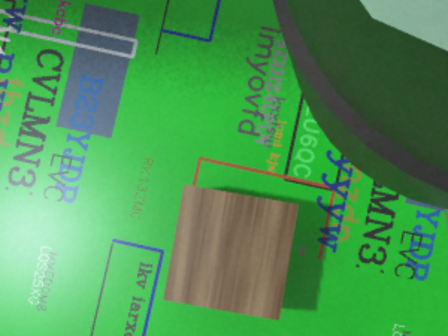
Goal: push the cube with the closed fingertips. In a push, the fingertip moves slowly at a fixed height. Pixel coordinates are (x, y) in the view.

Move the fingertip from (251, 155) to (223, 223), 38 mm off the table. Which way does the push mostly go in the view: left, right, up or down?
down

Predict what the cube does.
It slides, and turns counterclockwise by about 20° (seen from above).
